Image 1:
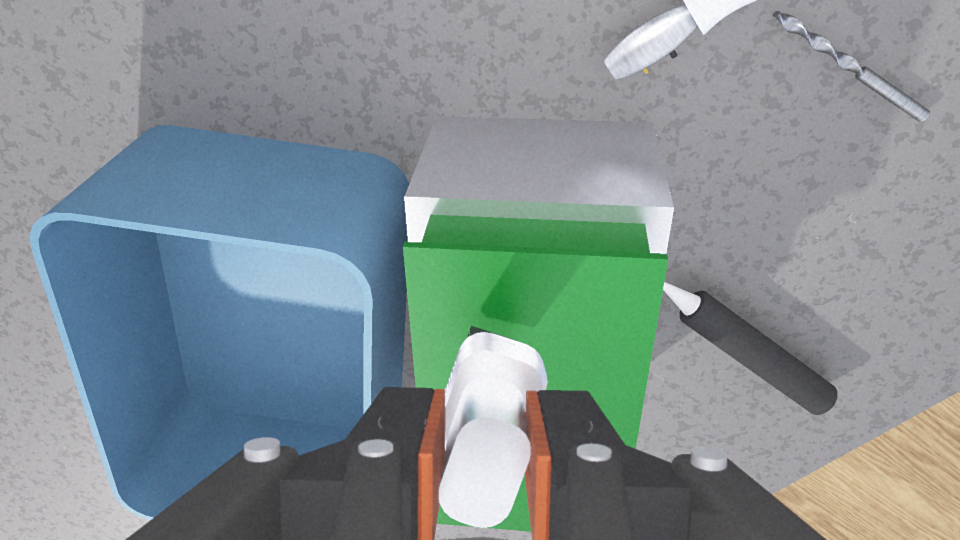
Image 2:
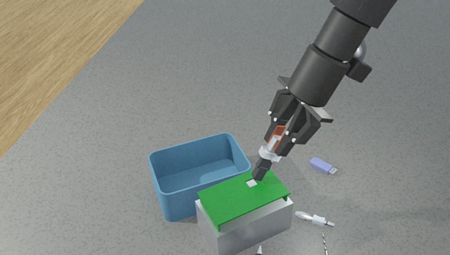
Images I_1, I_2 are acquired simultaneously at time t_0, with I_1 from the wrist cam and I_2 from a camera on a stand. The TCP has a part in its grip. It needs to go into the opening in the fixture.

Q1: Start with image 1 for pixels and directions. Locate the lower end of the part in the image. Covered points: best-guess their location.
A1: (486, 354)
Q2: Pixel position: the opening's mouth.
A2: (490, 362)
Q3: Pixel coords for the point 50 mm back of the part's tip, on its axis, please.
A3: (485, 423)
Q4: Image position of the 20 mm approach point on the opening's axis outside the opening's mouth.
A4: (483, 416)
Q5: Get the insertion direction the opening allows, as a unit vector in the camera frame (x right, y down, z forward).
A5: [0.10, -0.57, 0.81]
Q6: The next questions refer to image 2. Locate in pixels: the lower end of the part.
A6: (256, 177)
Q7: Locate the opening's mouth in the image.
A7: (251, 182)
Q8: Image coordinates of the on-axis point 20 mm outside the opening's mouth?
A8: (251, 172)
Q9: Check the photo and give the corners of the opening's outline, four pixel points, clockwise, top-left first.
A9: (245, 181), (253, 177), (258, 183), (250, 187)
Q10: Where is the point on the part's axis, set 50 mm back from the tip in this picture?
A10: (272, 150)
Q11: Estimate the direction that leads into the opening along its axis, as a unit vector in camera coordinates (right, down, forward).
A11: [0.04, 0.78, 0.62]
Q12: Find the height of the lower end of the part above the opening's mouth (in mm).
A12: 5 mm
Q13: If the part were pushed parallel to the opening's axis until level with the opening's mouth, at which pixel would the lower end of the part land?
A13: (256, 180)
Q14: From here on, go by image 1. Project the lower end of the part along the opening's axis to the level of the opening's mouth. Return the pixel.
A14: (488, 341)
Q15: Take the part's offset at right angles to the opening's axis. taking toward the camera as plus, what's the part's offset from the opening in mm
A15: +7 mm
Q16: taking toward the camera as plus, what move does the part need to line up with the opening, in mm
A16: -7 mm
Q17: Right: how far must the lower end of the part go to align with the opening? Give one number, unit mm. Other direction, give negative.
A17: 1
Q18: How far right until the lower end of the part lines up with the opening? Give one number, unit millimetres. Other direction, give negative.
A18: 1
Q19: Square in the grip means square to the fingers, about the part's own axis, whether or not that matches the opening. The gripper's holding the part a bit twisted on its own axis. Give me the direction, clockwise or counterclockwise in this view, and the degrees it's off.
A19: Clockwise, 17.9°
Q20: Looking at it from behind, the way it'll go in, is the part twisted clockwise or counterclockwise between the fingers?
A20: clockwise
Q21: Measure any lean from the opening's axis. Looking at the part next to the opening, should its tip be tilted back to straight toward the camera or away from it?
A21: Its tip should be tilted back toward the camera.
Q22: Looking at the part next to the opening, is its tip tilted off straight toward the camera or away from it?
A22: Its tip is tilted off away from the camera.
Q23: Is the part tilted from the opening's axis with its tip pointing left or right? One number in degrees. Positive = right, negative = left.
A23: -2.1
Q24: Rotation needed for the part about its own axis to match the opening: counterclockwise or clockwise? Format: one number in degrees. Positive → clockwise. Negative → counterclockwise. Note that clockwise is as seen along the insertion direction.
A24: -17.9
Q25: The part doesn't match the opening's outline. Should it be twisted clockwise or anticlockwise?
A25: anticlockwise
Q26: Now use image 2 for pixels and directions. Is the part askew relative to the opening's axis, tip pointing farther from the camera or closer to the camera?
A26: Closer
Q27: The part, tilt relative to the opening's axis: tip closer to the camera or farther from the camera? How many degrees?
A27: Closer, 9.9°
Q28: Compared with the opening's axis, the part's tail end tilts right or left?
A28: Right
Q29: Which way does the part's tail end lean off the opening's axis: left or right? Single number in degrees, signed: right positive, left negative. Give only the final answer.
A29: 25.4
